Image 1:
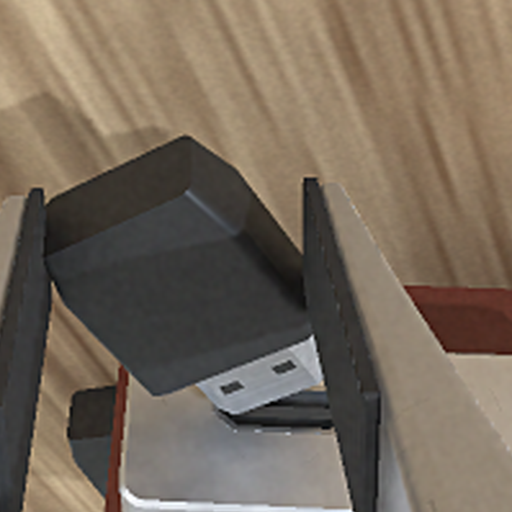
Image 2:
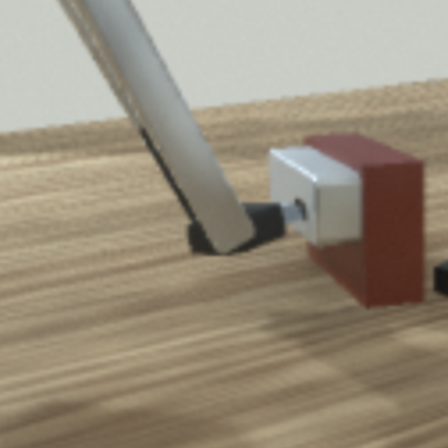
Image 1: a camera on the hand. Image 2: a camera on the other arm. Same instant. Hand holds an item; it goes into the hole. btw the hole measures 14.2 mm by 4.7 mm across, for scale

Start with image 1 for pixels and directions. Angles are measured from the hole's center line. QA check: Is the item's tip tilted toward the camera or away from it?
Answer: The tip is tilted 5° toward the camera.

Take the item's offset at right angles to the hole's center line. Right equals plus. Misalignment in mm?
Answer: -0.9 mm

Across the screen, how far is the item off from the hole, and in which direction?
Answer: 0.9 mm to the left

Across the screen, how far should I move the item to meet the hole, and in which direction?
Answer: 0.9 mm to the right

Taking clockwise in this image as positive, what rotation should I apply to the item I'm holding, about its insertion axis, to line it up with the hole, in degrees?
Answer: +5°

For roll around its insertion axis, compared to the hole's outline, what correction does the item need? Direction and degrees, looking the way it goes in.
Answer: Clockwise 5°

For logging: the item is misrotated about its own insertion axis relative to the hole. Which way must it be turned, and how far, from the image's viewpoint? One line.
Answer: clockwise 5 degrees

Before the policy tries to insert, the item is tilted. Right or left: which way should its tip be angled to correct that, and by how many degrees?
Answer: Left, 31 degrees

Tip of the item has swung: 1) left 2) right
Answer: 2
